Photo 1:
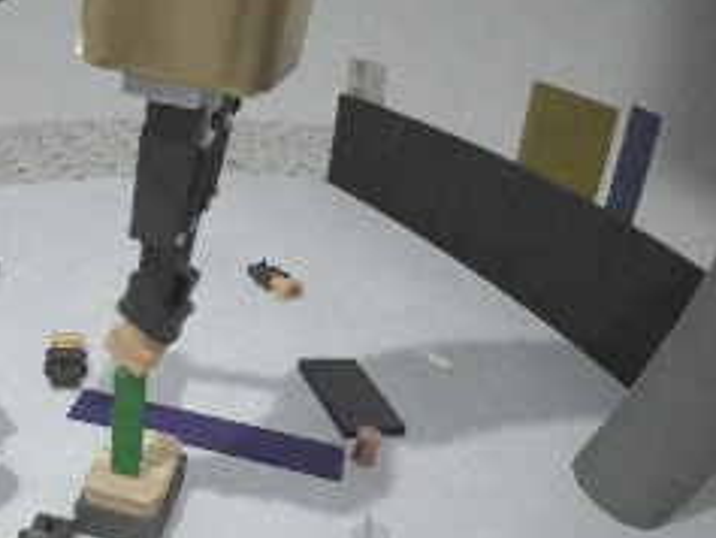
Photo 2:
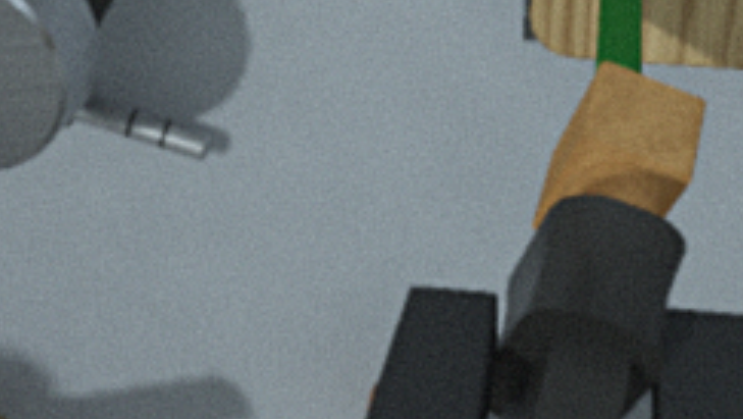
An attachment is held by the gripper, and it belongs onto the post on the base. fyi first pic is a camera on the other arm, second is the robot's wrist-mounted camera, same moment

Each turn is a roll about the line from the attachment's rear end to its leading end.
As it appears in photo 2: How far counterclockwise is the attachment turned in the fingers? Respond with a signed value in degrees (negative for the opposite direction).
-17
